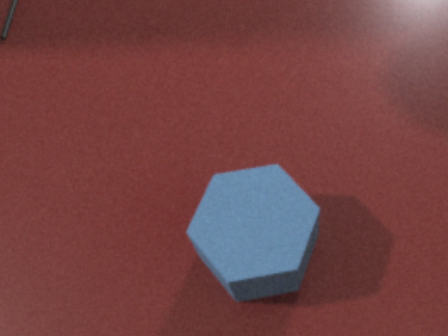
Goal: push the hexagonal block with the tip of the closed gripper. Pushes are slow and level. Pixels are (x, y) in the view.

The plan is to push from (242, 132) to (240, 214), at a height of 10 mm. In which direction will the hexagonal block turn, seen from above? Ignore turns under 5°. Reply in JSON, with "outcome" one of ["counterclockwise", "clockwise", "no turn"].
{"outcome": "counterclockwise"}
